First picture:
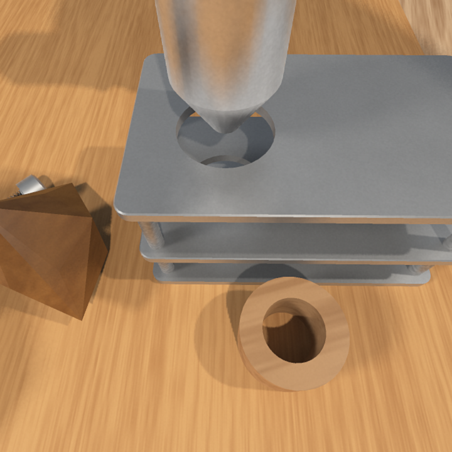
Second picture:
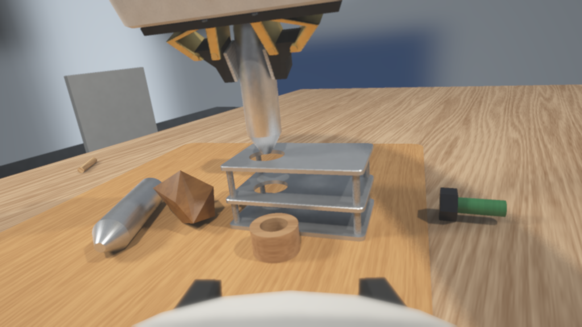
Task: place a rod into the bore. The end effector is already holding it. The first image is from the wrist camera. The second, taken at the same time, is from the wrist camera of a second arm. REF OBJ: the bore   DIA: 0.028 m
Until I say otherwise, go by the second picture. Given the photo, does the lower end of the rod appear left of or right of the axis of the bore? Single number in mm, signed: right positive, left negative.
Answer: 0
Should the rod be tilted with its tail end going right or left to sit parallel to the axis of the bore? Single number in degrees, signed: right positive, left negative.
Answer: 0
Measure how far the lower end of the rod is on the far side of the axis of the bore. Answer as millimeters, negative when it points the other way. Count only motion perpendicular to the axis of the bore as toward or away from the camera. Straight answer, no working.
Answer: 0
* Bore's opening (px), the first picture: [225, 129]
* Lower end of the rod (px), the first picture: [225, 123]
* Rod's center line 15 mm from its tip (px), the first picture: [225, 74]
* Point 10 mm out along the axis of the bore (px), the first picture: [225, 99]
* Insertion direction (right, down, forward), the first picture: [0.00, 0.48, 0.88]
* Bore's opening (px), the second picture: [267, 155]
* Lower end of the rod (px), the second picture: [266, 152]
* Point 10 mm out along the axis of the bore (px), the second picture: [265, 142]
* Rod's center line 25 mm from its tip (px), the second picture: [263, 121]
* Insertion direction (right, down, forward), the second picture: [0.09, 0.94, 0.33]
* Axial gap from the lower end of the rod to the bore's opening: 2 mm
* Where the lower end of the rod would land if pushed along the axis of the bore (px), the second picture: [267, 155]
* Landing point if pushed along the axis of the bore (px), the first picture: [225, 128]
